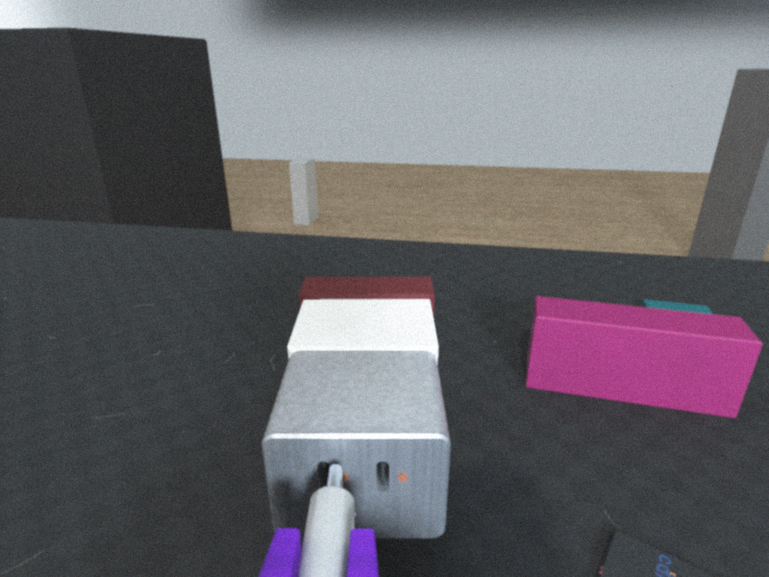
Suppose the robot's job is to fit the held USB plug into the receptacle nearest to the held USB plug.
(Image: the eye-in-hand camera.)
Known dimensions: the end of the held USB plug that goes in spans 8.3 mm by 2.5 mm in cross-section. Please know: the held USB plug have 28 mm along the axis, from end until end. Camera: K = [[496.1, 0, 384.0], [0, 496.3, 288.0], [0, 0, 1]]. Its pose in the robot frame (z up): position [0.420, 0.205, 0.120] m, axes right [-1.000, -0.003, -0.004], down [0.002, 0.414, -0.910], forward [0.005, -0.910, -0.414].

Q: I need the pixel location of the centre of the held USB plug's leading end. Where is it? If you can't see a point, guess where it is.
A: [336, 478]
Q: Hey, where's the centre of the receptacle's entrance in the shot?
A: [324, 476]
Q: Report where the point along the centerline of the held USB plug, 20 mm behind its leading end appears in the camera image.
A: [325, 568]
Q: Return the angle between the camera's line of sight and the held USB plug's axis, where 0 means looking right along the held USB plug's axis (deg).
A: 45.7°
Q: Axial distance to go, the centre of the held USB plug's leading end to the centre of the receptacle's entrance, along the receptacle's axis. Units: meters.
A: 0.0025 m
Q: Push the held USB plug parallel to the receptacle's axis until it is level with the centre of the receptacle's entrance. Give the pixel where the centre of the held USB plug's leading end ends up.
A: [337, 469]
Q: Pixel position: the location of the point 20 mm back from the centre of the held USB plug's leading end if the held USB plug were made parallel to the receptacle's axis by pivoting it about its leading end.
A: [325, 568]
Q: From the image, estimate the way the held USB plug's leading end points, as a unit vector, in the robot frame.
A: [0.00, -1.00, 0.00]
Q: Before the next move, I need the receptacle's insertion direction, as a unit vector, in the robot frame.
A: [0.00, -1.00, 0.00]
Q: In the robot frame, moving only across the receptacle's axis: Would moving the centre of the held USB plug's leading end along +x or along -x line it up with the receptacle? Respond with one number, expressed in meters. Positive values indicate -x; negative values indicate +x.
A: -0.0028
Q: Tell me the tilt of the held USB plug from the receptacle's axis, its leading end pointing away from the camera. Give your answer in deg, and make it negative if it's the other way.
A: 0.0
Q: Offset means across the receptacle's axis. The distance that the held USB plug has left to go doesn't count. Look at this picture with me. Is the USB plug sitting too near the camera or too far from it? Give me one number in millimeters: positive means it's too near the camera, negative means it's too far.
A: +2.4 mm
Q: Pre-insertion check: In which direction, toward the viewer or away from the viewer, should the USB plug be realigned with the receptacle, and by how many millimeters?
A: Away from the viewer, 2.4 mm
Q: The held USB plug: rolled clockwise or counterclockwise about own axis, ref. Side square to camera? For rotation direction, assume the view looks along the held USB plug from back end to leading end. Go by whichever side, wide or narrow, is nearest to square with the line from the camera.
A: Counterclockwise
